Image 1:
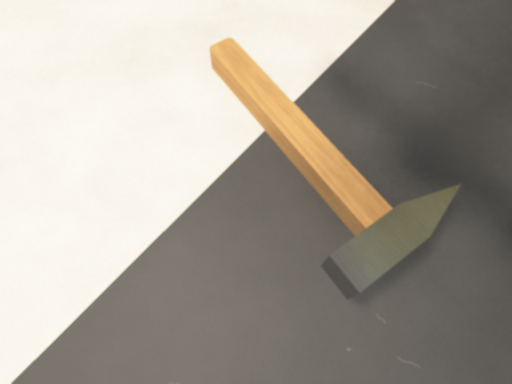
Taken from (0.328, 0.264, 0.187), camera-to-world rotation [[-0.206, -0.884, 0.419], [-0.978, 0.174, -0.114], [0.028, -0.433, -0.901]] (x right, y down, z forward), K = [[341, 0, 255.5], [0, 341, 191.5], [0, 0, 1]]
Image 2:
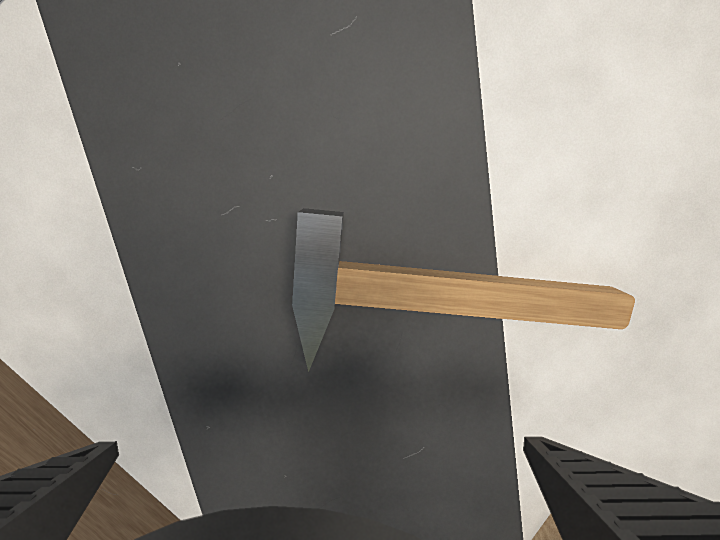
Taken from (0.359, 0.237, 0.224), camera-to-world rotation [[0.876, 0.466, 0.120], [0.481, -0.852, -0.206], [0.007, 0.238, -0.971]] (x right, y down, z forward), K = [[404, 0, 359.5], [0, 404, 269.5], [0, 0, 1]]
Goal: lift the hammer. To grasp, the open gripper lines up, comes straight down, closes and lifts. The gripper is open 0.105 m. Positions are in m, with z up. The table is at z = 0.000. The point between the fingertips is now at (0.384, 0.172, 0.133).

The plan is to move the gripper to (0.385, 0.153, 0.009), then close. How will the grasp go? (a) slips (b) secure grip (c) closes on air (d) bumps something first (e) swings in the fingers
b

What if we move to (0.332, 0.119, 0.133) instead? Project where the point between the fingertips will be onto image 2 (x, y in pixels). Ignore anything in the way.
(58, 516)

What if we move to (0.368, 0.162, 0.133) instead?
(245, 449)
